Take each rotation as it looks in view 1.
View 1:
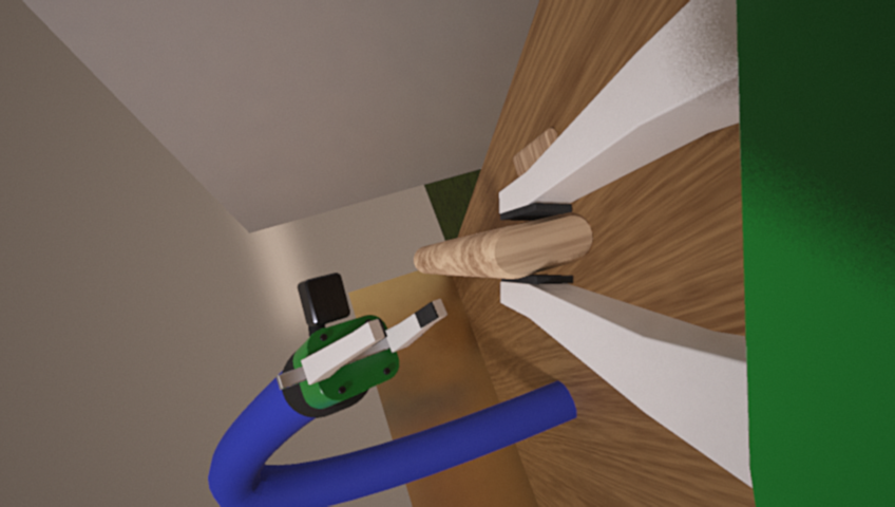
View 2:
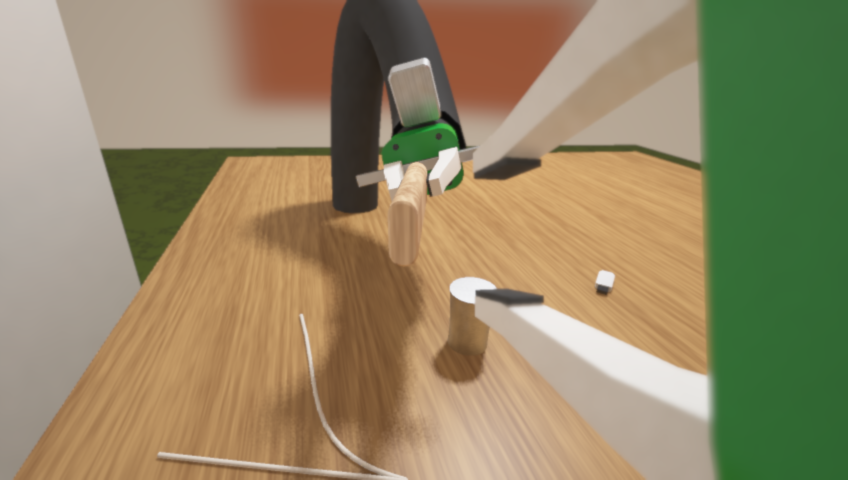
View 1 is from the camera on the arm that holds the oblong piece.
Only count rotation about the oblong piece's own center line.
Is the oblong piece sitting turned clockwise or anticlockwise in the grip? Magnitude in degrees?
14 degrees anticlockwise
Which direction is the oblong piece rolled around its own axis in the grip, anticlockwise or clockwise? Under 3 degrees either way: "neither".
Anticlockwise
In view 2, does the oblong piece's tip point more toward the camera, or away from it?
Toward
